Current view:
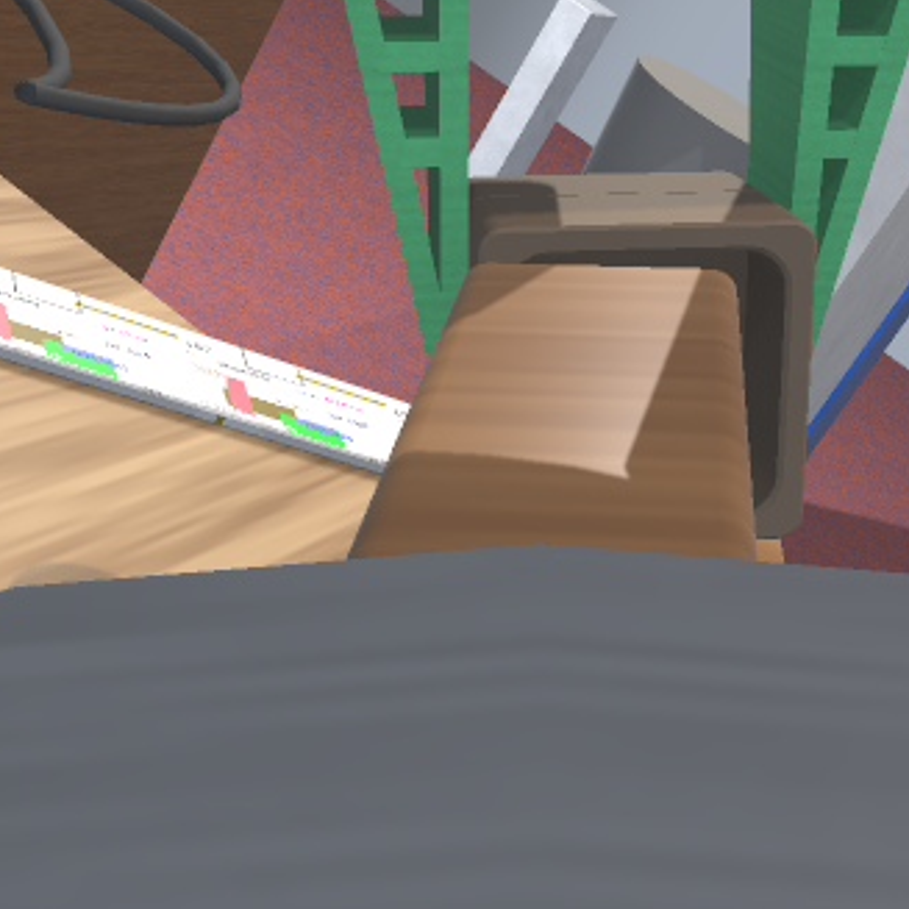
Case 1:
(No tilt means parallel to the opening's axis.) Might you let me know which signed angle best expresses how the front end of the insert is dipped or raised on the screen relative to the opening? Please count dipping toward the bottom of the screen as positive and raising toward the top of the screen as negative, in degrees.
-4°
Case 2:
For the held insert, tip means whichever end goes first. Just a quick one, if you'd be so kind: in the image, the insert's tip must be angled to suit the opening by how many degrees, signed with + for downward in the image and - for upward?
+4°
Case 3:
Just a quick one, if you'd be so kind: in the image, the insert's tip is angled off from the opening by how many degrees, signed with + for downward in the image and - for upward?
-4°
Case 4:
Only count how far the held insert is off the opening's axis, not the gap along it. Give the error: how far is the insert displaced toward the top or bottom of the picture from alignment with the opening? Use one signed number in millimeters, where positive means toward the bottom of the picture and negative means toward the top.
-4.0 mm
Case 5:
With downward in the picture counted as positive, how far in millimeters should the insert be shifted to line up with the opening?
+4.0 mm
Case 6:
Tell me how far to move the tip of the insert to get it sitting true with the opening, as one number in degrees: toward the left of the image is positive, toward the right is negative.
13°
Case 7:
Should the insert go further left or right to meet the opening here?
right
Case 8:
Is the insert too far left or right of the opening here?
left
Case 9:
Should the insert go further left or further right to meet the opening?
right
